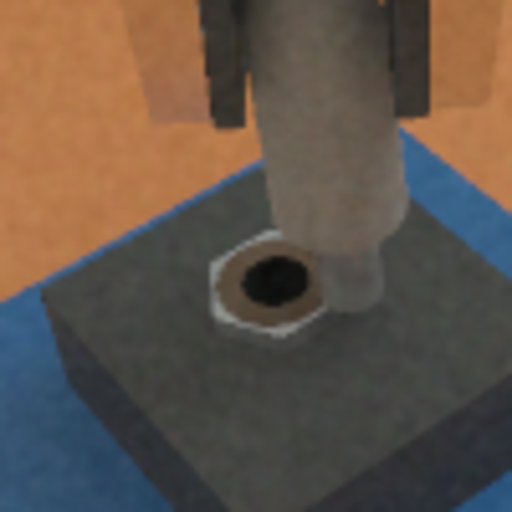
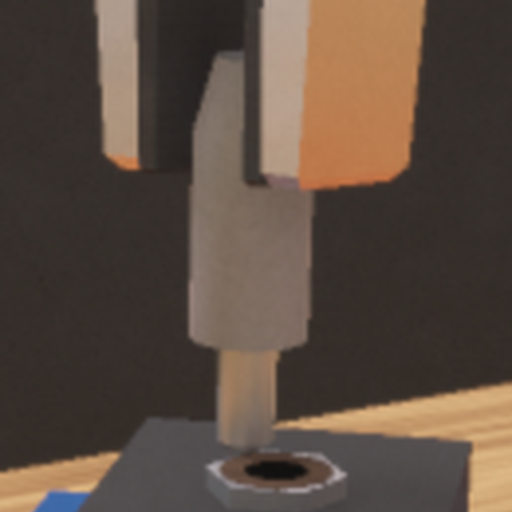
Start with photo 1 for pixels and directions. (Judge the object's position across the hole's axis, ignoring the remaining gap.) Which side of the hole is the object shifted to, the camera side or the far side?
The camera side, 3.2 mm.
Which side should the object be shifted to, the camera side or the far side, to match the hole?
The far side, 3.2 mm.
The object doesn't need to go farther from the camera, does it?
Yes, it does.
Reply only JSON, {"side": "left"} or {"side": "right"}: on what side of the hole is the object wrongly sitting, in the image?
{"side": "right"}
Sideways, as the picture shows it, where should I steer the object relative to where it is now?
Further left
